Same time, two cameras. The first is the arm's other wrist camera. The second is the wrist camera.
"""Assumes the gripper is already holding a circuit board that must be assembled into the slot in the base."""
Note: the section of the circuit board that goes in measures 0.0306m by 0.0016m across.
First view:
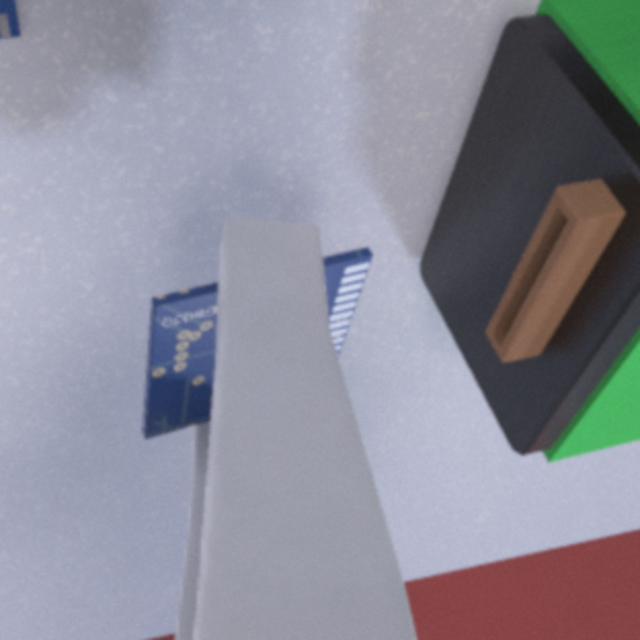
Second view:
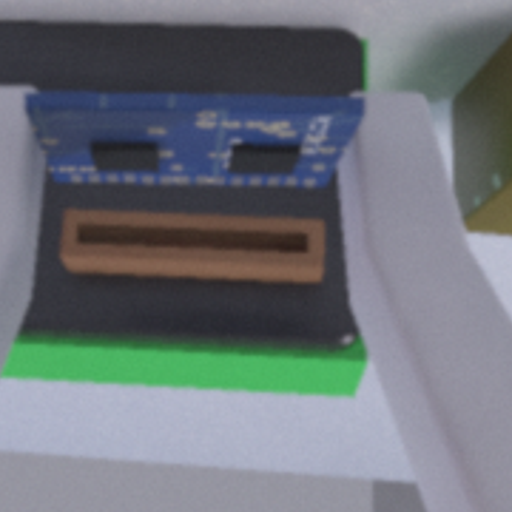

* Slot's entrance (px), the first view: [526, 282]
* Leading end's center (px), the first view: [347, 322]
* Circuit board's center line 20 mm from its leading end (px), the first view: [221, 355]
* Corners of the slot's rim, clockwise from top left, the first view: [558, 205], [568, 220], [500, 347], [492, 333]
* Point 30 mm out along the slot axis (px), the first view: [346, 319]
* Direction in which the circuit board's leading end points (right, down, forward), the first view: [0.92, -0.22, 0.32]
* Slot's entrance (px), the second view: [191, 238]
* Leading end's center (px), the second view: [190, 177]
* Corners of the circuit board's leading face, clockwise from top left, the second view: [56, 167], [324, 172], [325, 186], [55, 181]
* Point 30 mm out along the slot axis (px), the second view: [176, 165]
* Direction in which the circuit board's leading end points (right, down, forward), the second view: [0.02, 0.29, 0.96]
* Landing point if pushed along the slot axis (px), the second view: [203, 250]
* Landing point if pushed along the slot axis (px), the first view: [535, 284]
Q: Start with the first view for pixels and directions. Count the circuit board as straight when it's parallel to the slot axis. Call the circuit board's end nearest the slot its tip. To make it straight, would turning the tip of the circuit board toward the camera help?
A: Yes
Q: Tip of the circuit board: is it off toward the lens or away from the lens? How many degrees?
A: Away from the lens, 7°
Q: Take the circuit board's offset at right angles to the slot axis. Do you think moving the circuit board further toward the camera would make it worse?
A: Yes
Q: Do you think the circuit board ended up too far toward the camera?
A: Yes
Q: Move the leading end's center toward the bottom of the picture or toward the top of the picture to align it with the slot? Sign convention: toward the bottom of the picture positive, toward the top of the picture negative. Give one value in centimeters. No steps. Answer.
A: -0.05
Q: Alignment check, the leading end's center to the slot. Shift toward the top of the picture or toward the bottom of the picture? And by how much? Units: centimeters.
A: 0.05 cm up
